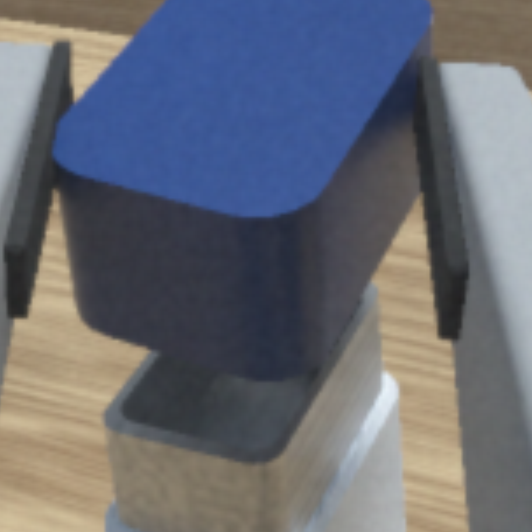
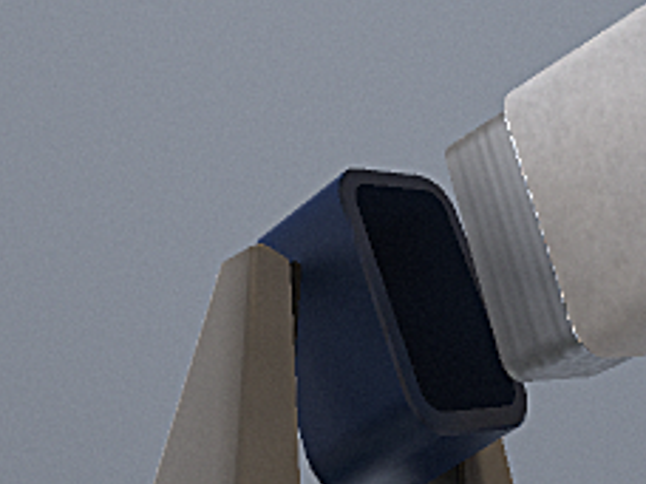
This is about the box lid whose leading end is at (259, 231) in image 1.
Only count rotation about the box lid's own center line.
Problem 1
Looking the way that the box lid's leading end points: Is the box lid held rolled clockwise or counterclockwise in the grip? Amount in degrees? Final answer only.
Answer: clockwise, 23 degrees
